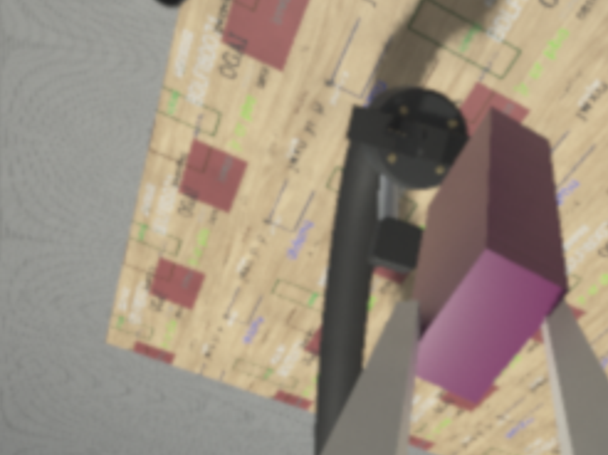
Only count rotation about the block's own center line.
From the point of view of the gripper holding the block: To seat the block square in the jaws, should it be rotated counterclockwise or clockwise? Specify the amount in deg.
31.8° counterclockwise

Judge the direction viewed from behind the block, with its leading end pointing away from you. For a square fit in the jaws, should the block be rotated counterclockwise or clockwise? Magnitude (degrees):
31.8° counterclockwise

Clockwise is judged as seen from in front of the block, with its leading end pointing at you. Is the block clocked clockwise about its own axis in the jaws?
No
